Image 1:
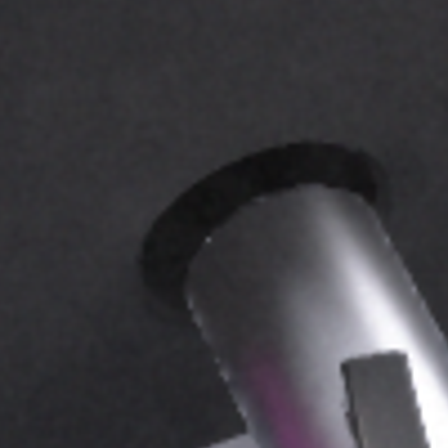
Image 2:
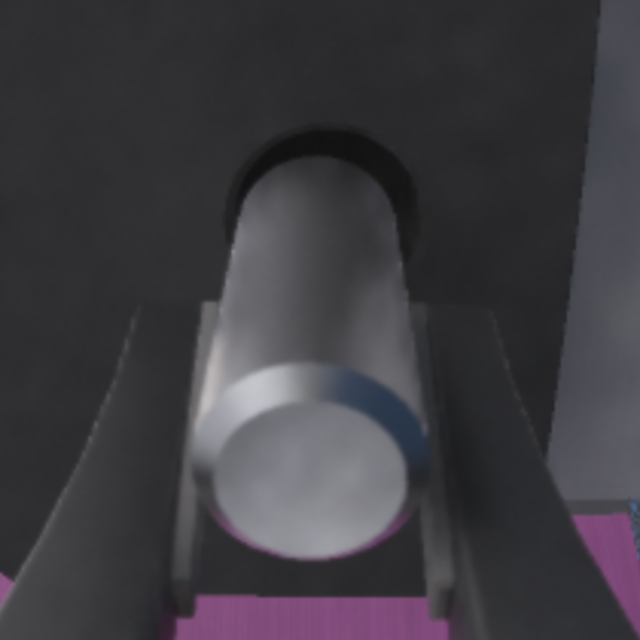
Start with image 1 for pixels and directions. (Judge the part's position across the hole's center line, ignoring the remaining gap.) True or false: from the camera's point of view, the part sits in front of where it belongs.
True

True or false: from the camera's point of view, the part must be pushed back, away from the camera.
True
